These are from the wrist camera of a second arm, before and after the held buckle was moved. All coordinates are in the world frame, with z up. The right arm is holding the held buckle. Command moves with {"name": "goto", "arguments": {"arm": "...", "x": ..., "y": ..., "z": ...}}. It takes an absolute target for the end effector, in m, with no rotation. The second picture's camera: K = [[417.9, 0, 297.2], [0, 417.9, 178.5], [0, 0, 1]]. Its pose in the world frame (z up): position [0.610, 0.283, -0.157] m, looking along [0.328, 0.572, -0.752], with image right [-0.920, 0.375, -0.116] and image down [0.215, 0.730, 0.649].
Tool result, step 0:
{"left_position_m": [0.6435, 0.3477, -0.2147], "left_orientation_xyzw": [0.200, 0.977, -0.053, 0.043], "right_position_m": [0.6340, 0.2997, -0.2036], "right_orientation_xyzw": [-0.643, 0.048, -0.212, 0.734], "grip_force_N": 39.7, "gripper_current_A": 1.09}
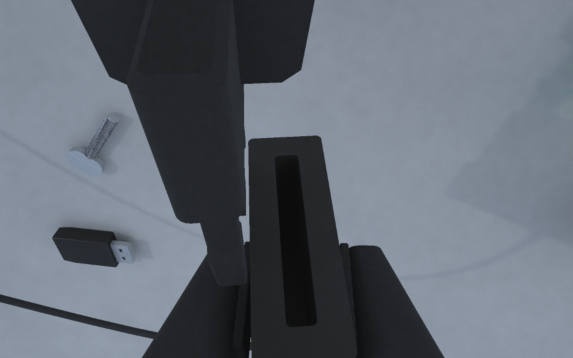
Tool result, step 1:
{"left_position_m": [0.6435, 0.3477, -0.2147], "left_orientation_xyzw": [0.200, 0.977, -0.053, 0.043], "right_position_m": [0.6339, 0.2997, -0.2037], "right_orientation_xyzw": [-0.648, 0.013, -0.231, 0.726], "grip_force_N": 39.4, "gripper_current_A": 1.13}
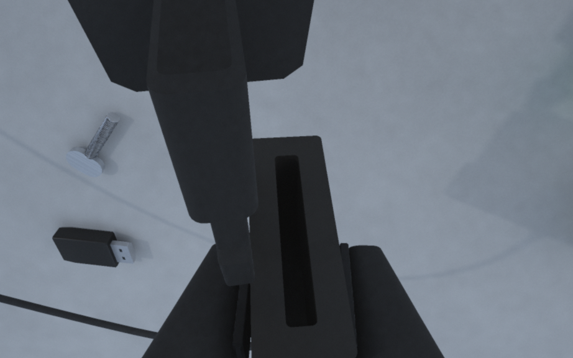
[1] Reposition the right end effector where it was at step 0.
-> {"name": "goto", "arguments": {"arm": "right", "x": 0.6340, "y": 0.2997, "z": -0.2036}}
